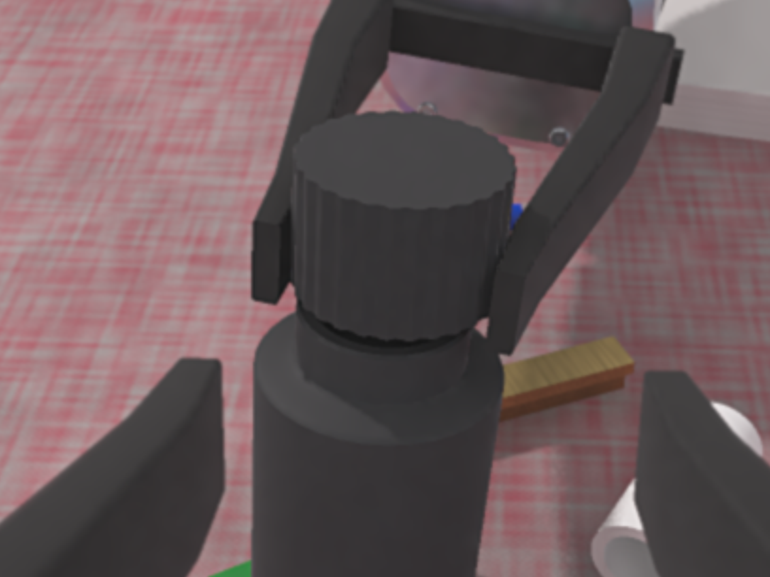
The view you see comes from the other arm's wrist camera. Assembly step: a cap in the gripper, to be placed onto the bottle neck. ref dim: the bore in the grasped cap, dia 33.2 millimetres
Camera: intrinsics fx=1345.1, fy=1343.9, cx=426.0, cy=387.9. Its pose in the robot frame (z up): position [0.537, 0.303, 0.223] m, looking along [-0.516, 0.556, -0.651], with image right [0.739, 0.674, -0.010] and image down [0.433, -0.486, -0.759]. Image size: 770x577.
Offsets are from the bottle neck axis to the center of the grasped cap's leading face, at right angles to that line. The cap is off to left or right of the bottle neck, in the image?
Right
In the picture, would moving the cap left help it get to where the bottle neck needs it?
Yes
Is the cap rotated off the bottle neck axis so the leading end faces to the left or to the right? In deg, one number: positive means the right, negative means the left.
1
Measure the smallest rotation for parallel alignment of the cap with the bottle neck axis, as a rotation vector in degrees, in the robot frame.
[1, 2, 0]
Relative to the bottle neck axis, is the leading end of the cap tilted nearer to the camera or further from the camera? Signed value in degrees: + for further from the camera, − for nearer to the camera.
-2
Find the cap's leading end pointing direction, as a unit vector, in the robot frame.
[0.01, -0.12, -0.99]
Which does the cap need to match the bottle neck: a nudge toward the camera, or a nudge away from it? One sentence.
It needs a nudge toward the camera.
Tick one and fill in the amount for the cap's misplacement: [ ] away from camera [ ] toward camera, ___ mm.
Away from camera, 1.3 mm
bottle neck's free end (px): x=384, y=305
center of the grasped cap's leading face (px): x=397, y=282
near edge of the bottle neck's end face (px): x=380, y=355
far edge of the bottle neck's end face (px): x=388, y=261
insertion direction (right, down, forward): [-0.09, 0.80, 0.60]
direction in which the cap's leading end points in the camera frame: [-0.07, 0.81, 0.58]
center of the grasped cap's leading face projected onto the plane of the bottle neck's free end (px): x=395, y=302
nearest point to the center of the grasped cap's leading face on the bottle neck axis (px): x=386, y=285
